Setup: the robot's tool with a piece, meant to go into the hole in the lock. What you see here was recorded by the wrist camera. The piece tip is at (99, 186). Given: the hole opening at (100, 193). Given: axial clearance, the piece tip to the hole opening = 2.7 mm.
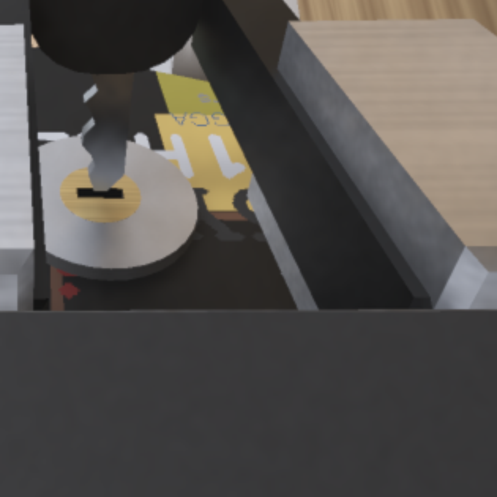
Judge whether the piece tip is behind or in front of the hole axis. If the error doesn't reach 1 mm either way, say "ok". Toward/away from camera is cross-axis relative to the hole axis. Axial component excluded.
in front
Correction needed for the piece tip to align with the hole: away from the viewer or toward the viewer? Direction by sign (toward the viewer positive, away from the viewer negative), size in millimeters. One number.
-2
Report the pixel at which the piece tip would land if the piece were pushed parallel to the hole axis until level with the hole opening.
(98, 200)
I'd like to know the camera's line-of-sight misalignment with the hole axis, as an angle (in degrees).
48.0°
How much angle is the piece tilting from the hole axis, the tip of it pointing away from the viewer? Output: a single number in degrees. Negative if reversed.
0.0
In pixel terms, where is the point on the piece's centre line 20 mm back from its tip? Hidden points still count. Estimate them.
(107, 77)
